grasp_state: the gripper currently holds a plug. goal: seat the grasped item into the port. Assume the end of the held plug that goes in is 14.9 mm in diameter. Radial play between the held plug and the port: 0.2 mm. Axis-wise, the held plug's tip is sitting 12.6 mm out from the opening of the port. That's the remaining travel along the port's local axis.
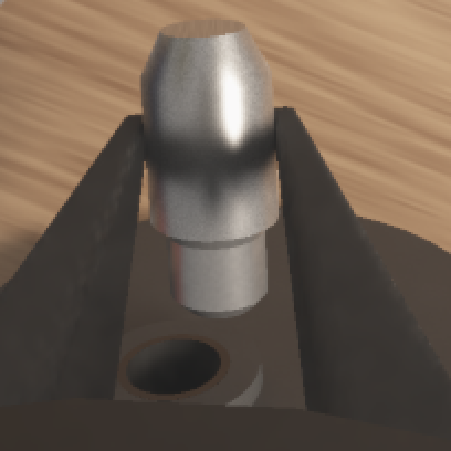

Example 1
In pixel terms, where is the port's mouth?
(173, 365)
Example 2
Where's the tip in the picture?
(219, 302)
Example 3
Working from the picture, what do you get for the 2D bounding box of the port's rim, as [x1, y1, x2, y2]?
[126, 339, 220, 394]
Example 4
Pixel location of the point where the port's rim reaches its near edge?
(175, 394)
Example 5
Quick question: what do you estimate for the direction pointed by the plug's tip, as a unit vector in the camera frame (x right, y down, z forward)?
[0.07, 0.99, 0.14]
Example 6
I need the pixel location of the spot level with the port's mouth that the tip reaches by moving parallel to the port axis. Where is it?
(228, 376)
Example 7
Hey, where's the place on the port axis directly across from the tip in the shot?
(163, 293)
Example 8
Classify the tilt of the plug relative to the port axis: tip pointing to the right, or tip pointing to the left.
Left
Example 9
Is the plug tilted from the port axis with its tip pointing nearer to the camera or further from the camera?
Nearer
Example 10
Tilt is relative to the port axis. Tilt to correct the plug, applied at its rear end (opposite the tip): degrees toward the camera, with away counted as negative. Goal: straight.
2°
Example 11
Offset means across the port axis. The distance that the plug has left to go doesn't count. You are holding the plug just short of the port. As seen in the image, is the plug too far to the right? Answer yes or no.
Yes
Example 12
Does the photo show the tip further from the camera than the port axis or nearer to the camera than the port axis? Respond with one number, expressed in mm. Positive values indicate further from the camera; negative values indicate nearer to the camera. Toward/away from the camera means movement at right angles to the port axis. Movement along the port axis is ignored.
-4.7
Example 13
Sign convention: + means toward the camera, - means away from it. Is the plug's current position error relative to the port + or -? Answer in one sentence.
The error is +.
